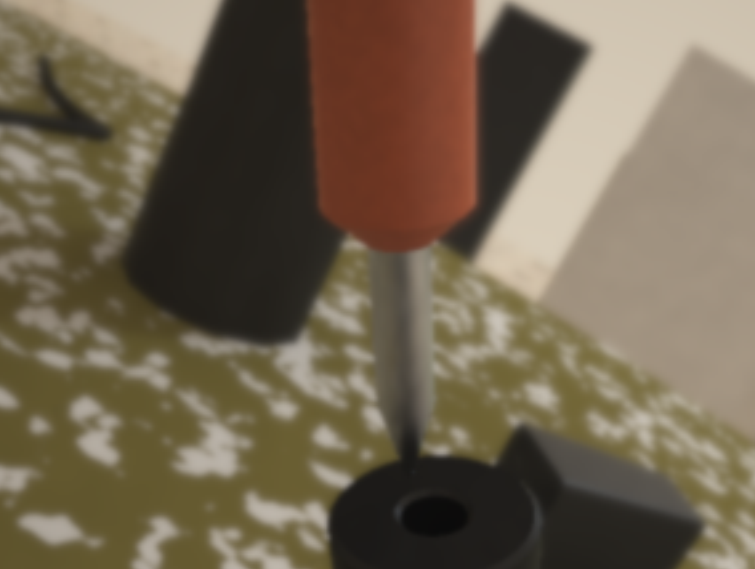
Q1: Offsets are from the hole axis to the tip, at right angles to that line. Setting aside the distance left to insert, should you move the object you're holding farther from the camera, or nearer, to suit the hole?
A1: Nearer
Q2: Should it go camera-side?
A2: Yes.
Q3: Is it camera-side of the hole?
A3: No.
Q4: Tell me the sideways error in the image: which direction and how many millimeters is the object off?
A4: Left, 1.3 mm
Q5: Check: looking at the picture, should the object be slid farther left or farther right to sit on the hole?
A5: Farther right
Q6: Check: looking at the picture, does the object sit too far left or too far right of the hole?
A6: Too far left
